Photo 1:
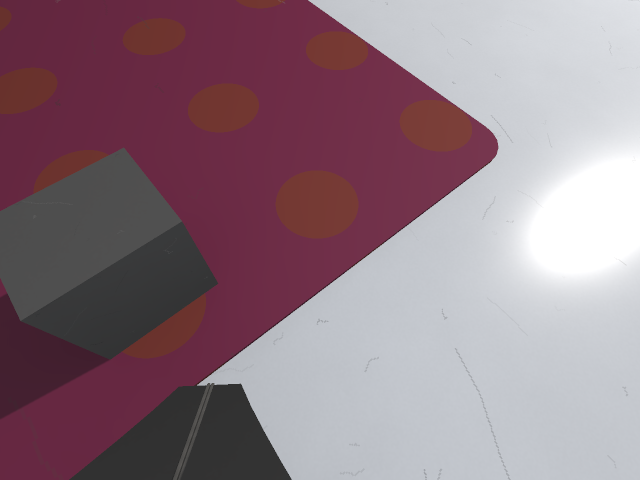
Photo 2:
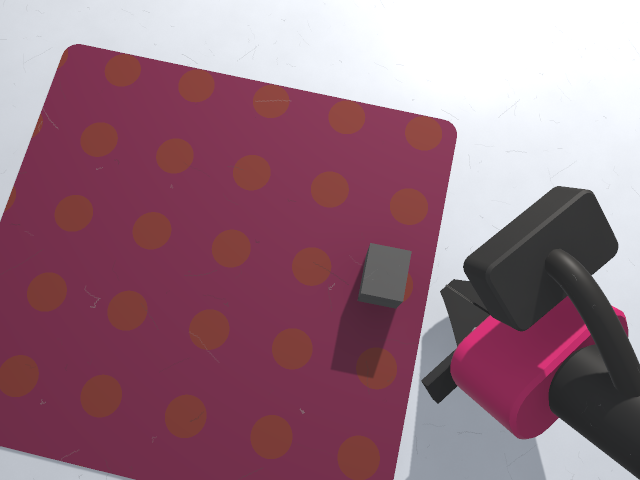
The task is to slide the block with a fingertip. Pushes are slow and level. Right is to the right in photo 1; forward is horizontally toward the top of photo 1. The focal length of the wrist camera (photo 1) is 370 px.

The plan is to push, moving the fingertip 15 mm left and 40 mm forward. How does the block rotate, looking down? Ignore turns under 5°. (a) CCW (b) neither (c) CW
a

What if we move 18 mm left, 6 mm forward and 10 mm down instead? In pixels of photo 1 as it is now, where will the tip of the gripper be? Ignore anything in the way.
(153, 388)
